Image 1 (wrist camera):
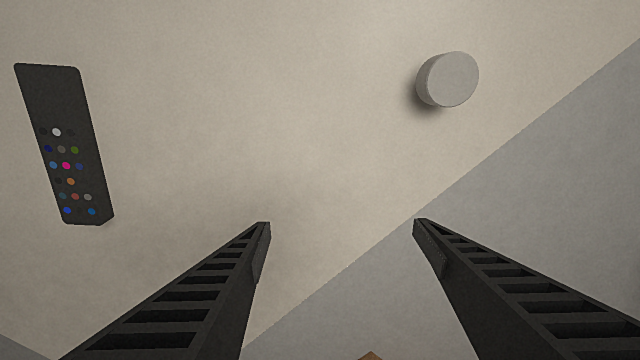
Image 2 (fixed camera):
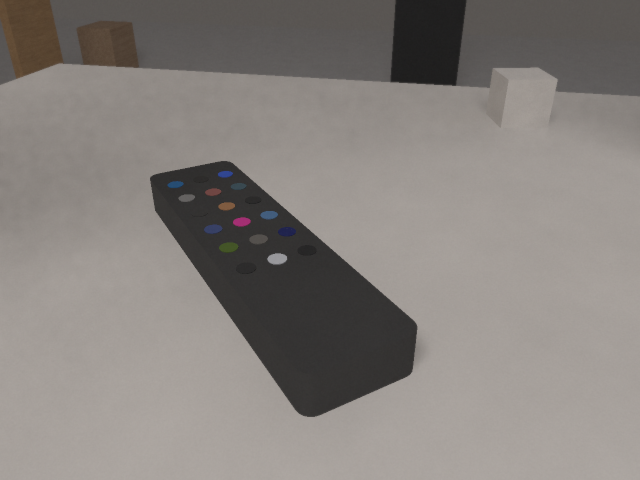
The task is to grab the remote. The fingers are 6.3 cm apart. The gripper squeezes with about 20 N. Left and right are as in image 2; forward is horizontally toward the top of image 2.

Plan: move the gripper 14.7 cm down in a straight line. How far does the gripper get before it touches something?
All the way
